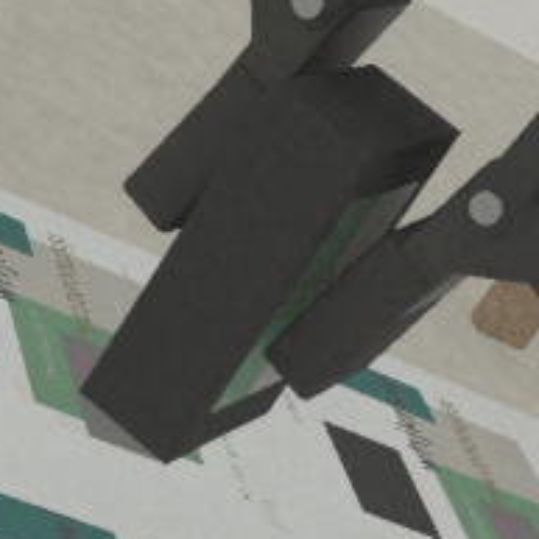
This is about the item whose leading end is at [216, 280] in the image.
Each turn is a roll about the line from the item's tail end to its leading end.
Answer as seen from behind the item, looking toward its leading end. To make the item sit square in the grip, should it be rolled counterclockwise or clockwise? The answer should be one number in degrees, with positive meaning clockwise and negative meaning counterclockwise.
-11
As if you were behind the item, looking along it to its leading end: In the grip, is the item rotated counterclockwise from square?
No
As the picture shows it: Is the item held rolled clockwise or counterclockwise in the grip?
Counterclockwise
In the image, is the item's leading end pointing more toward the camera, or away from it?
Toward
